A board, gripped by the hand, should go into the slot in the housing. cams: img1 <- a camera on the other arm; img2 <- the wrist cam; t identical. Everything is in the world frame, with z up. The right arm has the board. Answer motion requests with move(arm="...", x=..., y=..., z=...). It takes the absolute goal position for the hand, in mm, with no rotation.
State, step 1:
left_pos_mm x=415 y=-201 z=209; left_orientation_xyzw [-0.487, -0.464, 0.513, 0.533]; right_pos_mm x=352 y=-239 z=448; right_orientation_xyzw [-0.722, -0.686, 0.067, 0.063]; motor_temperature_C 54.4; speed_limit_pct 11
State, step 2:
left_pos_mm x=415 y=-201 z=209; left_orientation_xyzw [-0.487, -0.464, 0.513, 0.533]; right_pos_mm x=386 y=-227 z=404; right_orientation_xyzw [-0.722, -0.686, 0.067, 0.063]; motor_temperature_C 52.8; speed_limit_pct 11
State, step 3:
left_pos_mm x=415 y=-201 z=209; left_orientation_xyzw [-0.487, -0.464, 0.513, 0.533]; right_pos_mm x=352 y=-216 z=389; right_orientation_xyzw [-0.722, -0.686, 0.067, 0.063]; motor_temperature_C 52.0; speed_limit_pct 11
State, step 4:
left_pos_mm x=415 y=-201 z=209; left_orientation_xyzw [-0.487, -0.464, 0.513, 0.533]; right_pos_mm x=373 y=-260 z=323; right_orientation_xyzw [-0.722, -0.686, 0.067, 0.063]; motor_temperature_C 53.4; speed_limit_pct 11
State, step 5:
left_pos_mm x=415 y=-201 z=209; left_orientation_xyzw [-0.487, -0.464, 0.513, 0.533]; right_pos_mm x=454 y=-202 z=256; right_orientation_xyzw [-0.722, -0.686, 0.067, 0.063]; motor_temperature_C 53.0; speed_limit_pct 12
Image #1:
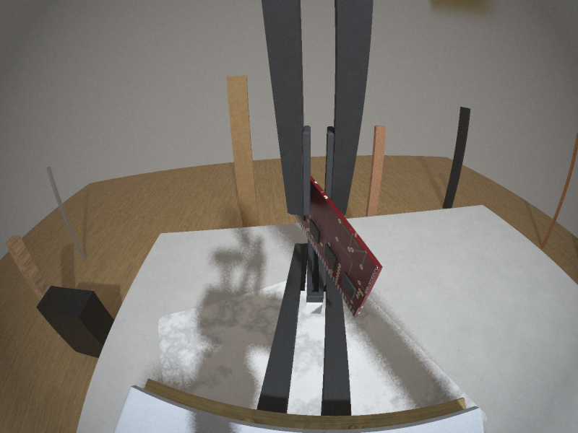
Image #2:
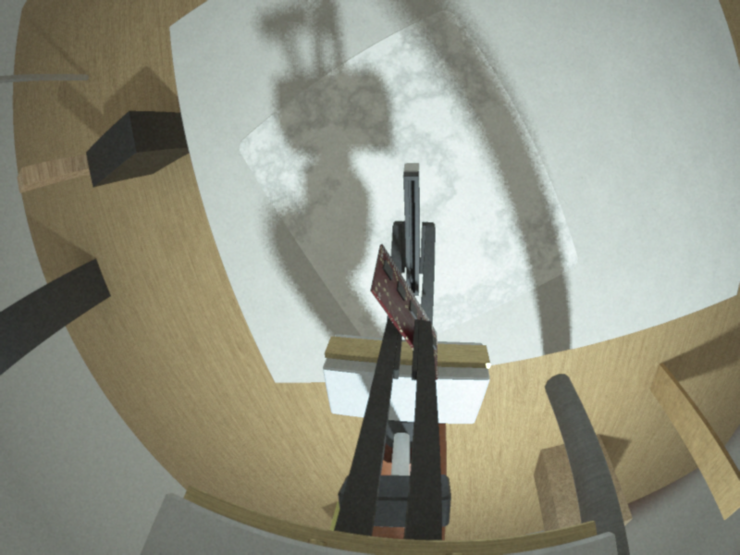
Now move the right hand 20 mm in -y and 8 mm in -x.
move(arm="right", x=446, y=-222, z=256)
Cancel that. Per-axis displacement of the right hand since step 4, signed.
x=81 y=58 z=-67
